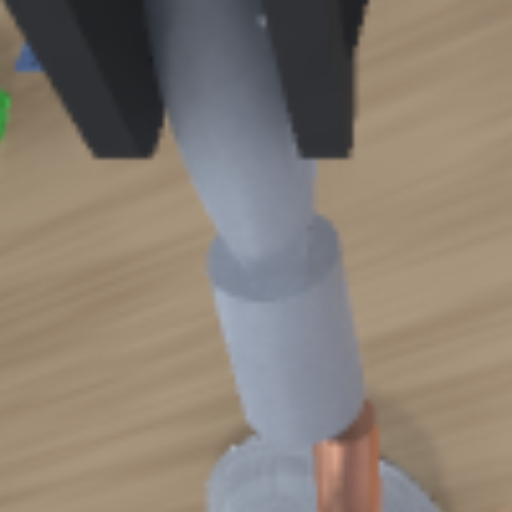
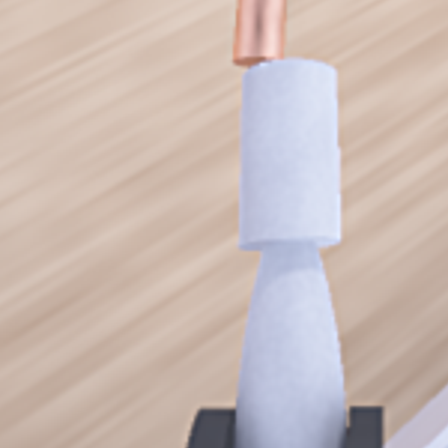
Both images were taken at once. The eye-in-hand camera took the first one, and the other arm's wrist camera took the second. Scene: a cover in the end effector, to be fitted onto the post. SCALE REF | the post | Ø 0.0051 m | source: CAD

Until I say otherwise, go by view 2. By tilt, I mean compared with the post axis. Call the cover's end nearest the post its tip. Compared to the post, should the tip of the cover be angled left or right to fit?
Right.

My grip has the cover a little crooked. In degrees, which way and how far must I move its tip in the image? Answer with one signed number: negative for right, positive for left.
-3.5°

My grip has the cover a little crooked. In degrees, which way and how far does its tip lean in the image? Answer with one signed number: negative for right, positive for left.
3.5°

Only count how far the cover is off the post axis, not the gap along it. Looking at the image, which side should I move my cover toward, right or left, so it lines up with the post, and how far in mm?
Left, 3 mm

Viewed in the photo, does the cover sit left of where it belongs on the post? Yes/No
No

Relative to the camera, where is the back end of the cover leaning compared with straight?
Toward the camera

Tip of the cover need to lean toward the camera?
Yes

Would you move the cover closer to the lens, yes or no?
Yes

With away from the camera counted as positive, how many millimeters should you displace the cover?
-1 mm

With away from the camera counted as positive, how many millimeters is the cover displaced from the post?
1 mm
